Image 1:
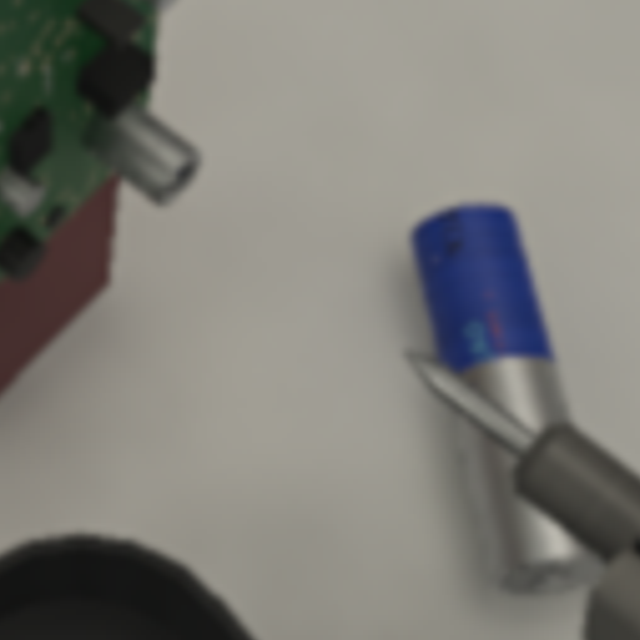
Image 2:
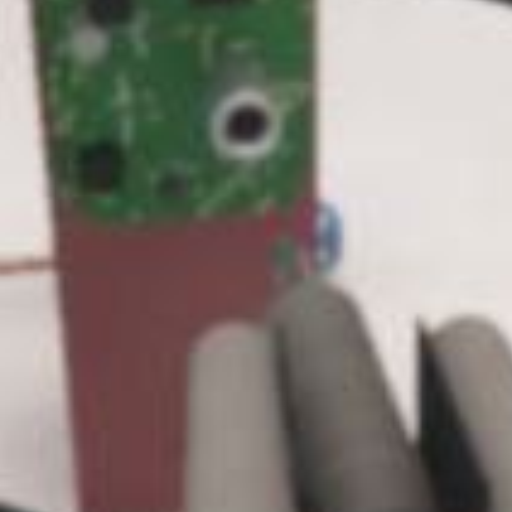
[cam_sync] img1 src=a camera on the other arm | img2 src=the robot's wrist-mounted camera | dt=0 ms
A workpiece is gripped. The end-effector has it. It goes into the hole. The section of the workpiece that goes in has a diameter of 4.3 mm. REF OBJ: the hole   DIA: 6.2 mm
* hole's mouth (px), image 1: (181, 181)
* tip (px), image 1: (403, 350)
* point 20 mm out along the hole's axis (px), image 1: (284, 260)
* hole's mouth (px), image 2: (247, 127)
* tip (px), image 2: (280, 237)
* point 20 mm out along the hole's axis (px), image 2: (266, 184)
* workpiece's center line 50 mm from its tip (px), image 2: (354, 462)
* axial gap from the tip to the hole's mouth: 42 mm
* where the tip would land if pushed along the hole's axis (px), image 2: (238, 108)
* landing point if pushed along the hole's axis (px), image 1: (177, 176)
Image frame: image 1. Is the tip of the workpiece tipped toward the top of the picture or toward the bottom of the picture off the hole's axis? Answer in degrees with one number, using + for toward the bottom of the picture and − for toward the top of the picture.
0
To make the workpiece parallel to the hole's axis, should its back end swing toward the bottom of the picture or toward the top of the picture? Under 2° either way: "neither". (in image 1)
neither
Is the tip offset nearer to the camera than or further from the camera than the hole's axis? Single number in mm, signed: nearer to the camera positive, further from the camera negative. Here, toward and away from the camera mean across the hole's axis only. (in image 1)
3
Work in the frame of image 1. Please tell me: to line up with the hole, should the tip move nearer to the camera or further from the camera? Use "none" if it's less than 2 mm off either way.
further
